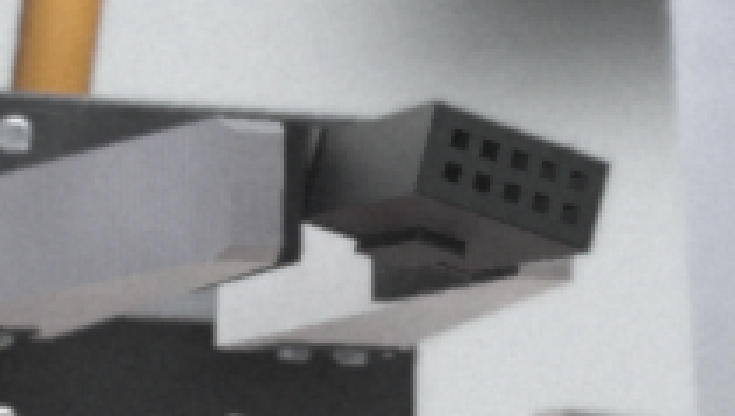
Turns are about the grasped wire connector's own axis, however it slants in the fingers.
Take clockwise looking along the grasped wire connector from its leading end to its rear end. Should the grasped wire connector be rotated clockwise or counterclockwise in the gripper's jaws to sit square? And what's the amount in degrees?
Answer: Counterclockwise, 13°

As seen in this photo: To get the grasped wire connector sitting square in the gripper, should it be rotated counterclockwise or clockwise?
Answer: Counterclockwise
